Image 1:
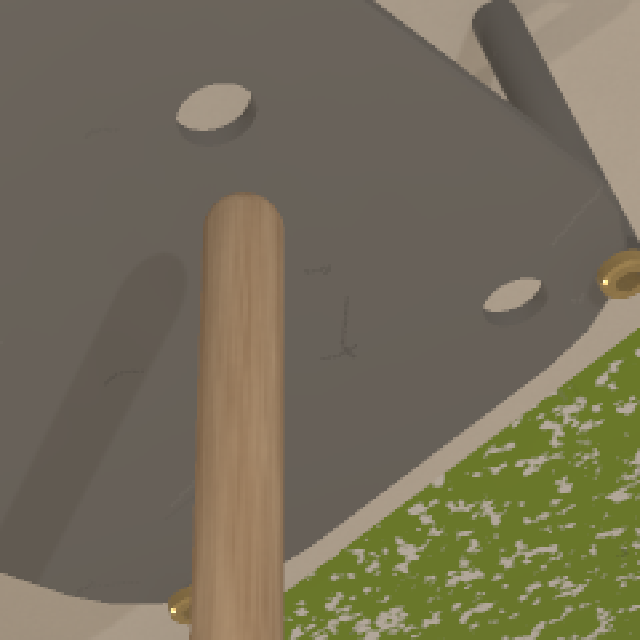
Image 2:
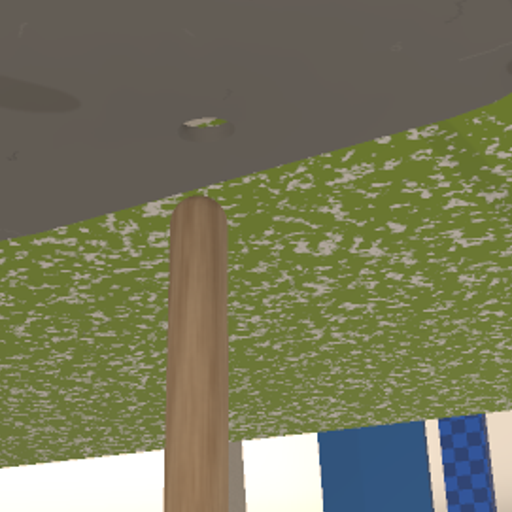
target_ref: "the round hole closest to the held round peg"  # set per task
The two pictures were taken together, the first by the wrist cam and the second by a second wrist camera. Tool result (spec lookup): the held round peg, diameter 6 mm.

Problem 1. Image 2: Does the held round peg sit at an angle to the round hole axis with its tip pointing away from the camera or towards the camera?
away
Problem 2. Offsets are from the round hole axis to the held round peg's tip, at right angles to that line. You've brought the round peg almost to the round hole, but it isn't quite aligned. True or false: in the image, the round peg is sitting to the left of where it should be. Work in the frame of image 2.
True
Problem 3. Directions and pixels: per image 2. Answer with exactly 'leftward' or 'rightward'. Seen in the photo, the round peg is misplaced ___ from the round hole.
leftward
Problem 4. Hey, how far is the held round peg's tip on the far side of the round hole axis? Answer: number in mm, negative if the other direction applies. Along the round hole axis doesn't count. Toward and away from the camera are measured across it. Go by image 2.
0
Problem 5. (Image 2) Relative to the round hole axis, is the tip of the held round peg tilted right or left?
right
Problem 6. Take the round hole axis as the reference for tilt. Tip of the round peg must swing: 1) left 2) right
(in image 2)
1
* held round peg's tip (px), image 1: (244, 201)
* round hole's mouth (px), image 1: (216, 115)
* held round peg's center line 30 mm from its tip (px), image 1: (237, 564)
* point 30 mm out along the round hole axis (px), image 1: (325, 416)
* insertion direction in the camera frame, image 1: [-0.28, -0.76, 0.59]
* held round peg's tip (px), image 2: (199, 201)
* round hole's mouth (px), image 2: (206, 130)
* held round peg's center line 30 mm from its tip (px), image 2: (196, 457)
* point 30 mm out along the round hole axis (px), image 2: (223, 403)
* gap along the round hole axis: 8 mm
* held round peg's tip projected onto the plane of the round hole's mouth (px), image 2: (194, 130)
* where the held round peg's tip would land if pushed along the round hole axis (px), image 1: (217, 127)
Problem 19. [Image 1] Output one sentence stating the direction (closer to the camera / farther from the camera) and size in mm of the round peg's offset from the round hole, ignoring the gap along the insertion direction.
The round peg is 1 mm farther from the camera.
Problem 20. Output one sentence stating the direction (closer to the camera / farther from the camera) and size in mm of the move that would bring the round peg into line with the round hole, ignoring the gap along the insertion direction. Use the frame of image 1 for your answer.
Move it 1 mm closer to the camera.
